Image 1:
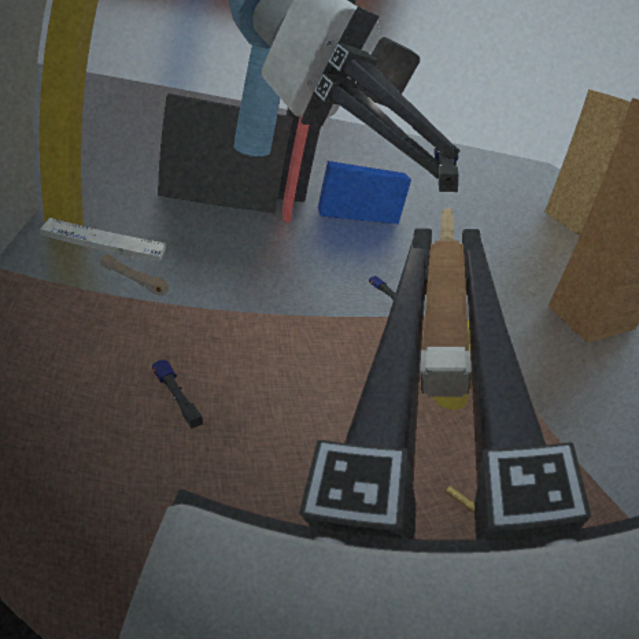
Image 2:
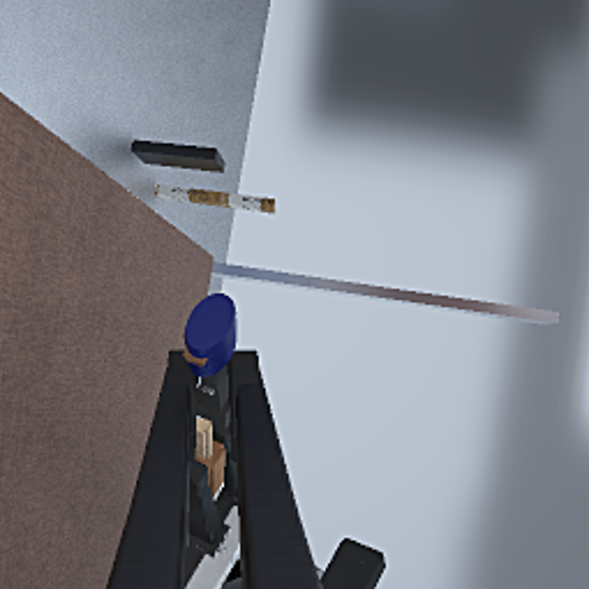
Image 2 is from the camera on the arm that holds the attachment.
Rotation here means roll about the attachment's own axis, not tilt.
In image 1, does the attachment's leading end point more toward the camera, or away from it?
Toward

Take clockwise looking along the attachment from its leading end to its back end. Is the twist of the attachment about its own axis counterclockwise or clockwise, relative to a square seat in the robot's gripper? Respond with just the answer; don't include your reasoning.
Counterclockwise

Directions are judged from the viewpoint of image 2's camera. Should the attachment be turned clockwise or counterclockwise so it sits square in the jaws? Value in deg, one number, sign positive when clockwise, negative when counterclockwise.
-27.4

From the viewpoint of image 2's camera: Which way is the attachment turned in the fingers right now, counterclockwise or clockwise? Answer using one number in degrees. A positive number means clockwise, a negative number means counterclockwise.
27.4

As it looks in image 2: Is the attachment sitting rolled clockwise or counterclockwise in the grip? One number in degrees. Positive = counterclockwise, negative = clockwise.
-27.4
